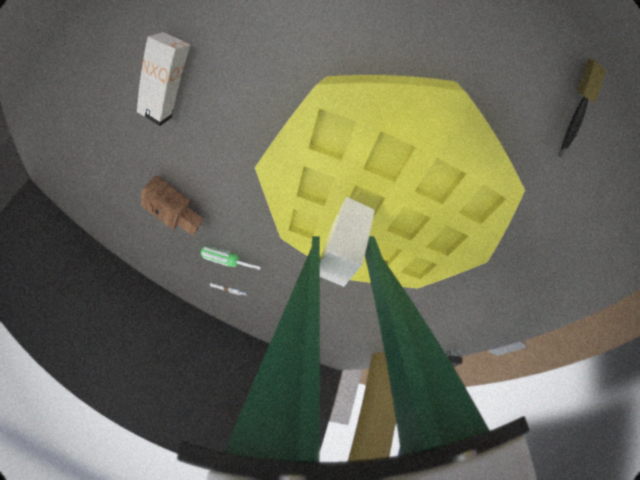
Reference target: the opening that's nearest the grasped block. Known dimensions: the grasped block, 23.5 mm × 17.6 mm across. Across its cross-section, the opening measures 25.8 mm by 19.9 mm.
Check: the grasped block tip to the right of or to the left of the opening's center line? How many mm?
Left, 4 mm

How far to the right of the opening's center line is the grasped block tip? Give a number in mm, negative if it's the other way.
-4

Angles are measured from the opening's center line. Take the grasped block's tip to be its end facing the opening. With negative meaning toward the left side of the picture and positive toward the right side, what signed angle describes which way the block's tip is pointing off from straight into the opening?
+2°

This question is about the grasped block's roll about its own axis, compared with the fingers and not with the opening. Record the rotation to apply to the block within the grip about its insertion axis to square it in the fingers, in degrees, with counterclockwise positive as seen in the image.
+16°

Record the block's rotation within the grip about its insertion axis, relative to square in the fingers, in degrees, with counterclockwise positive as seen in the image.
-16°

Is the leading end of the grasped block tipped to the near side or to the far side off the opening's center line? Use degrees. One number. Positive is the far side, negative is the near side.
1

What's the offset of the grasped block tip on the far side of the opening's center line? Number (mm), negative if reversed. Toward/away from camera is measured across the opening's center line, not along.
-1

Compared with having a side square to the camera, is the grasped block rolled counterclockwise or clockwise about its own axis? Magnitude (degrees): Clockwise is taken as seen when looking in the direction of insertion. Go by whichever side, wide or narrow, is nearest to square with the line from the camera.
Clockwise, 10°

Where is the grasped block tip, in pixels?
[353, 216]

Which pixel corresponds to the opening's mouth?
[362, 205]

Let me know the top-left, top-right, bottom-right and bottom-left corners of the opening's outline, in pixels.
[355, 185], [385, 197], [369, 223], [342, 213]

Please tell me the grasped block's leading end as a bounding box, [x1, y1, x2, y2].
[333, 196, 374, 233]

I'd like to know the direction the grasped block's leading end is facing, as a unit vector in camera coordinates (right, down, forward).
[0.30, -0.73, 0.62]

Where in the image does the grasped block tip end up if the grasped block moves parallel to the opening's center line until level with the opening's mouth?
[356, 203]
